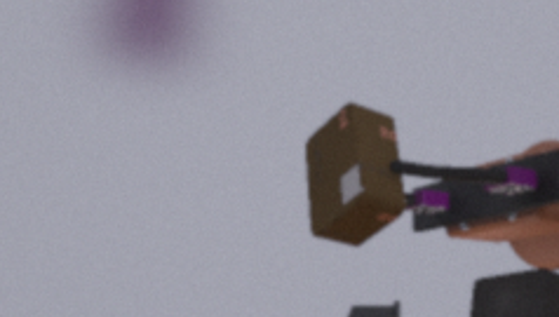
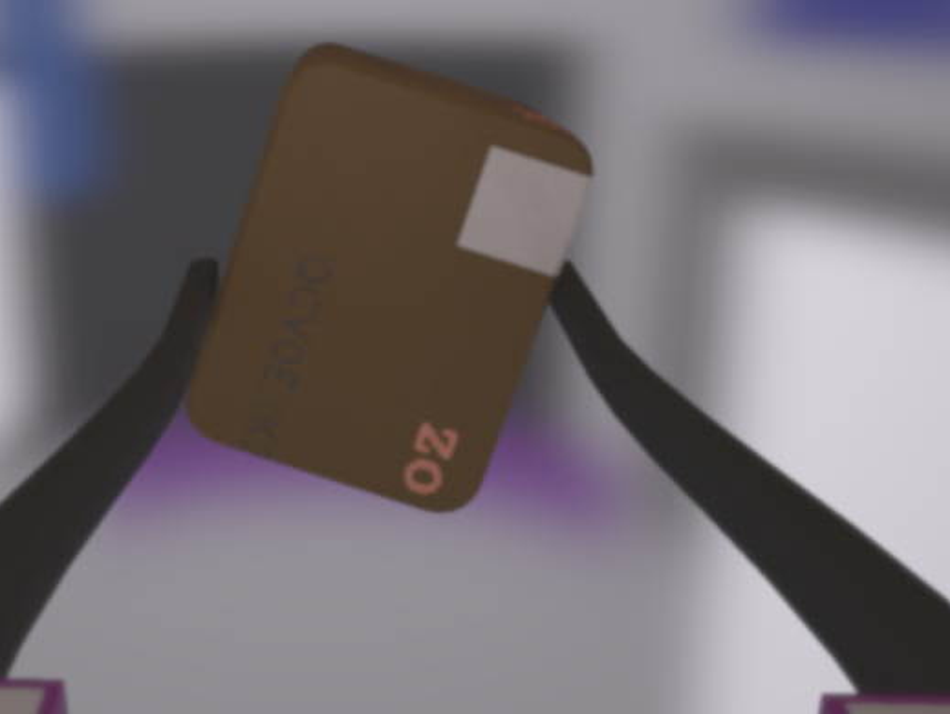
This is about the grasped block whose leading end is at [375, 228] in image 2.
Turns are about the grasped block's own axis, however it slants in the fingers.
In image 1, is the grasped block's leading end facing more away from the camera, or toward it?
Toward
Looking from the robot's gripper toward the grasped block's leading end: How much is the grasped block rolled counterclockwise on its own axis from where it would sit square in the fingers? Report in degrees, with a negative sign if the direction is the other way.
-18
